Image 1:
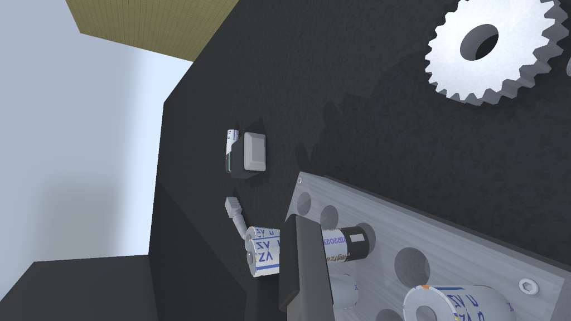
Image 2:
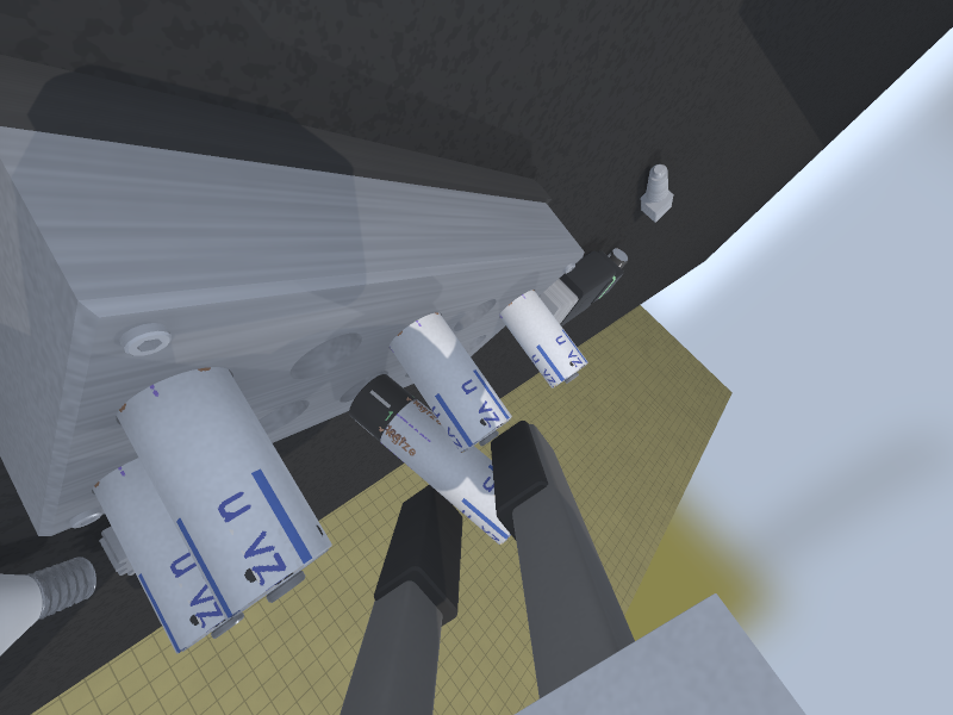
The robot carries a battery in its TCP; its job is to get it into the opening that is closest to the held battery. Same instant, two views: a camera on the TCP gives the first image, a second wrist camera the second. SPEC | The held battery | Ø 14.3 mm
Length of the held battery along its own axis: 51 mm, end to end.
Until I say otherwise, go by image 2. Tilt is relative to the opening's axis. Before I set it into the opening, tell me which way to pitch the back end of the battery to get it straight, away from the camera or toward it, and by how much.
Away from the camera by 7°
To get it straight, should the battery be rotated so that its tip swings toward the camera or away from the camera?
Toward the camera
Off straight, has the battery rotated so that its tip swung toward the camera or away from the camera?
Away from the camera
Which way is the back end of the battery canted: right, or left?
It's canted right.
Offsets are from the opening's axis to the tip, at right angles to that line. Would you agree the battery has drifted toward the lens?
Yes
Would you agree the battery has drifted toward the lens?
Yes
